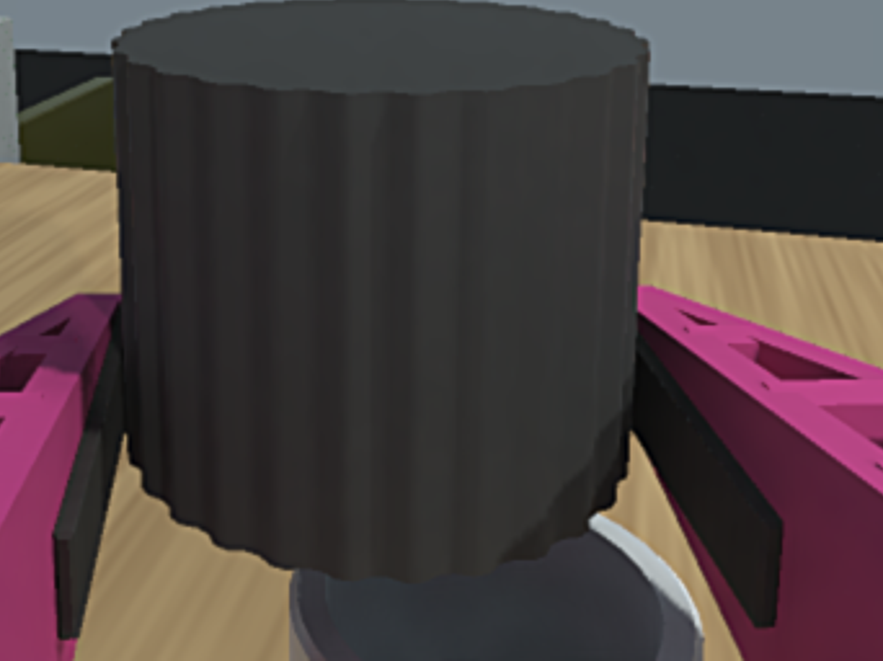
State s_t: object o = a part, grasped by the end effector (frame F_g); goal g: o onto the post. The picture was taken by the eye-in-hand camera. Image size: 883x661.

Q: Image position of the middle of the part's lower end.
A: [372, 422]
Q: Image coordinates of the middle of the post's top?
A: [489, 590]
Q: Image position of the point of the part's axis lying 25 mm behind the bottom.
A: [374, 95]
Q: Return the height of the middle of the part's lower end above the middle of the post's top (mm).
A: 11.1 mm
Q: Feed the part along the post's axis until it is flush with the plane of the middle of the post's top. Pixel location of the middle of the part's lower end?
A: [371, 556]
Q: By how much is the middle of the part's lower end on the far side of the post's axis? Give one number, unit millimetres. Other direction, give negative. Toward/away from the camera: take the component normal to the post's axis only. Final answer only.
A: 2.7
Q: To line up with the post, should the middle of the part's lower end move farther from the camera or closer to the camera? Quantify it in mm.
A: closer, 2.7 mm
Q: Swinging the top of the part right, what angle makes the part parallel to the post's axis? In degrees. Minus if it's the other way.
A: 0.0
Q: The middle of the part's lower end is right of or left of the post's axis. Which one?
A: left
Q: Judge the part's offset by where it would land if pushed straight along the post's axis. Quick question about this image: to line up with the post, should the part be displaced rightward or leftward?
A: It should be displaced rightward.
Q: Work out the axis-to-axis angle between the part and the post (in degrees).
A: 0.0°
